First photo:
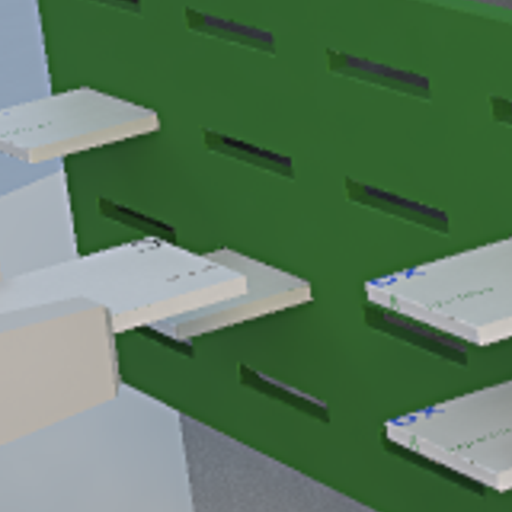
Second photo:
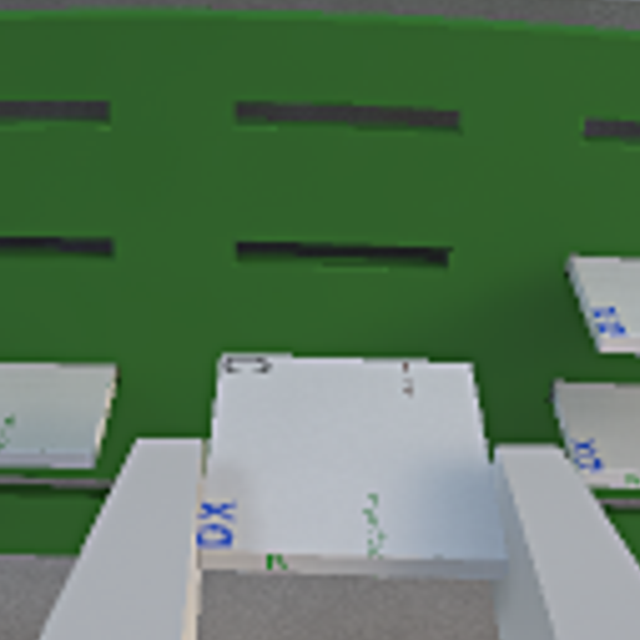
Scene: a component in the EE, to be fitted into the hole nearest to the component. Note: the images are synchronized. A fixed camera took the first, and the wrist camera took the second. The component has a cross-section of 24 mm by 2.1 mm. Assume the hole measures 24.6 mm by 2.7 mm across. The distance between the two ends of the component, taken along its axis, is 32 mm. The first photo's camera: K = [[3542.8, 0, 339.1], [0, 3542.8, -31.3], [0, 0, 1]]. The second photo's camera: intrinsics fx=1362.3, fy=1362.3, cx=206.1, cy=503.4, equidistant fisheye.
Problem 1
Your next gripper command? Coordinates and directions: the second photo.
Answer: It's lined up and straight, so guide it straight in.
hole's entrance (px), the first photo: (394, 206)
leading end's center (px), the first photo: (200, 263)
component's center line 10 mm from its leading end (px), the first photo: (124, 286)
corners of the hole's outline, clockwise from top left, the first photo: (343, 178), (445, 213), (448, 236), (346, 199)
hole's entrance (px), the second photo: (341, 256)
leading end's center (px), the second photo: (345, 367)
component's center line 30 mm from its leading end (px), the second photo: (351, 550)
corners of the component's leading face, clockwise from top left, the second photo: (221, 353), (470, 362), (468, 381), (221, 372)
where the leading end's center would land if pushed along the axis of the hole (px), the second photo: (341, 256)
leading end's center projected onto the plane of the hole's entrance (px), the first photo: (394, 206)
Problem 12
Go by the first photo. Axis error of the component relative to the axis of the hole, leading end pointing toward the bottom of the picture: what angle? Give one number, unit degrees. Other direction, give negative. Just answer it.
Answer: 0
